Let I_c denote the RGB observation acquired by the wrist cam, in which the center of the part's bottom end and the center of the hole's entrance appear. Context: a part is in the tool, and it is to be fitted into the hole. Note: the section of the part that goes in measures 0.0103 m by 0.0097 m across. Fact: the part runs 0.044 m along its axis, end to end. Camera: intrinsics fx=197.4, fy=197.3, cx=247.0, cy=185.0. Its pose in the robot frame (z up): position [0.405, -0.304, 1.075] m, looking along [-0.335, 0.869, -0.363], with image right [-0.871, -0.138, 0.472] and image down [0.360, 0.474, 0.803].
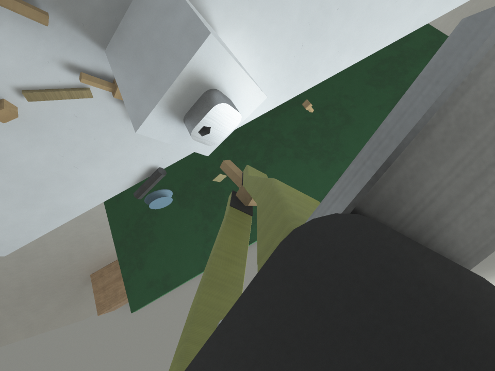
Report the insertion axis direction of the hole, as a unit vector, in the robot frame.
[0.00, 0.00, -1.00]

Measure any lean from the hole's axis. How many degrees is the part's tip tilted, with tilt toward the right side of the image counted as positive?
-11°

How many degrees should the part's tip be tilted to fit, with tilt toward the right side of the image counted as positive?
11°

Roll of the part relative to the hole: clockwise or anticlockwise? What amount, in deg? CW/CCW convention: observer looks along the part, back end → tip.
Can't tell exactly from this view: probably between 13° clockwise and 17° anticlockwise. A closer look or another angle would help.

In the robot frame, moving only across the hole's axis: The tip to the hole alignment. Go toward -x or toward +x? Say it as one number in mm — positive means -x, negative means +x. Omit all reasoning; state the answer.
-1.6

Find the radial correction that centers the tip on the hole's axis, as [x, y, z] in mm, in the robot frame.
[1.6, -0.8, 0.0]

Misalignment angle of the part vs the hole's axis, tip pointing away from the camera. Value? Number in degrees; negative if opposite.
15

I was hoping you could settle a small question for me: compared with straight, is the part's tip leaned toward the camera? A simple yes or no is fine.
No
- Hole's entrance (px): (204, 131)
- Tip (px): (225, 164)
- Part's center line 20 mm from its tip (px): (239, 178)
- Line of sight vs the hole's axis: 50°
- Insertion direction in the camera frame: [-0.47, -0.80, 0.36]
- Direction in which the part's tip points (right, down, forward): [-0.58, -0.58, 0.57]
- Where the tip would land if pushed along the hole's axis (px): (206, 131)
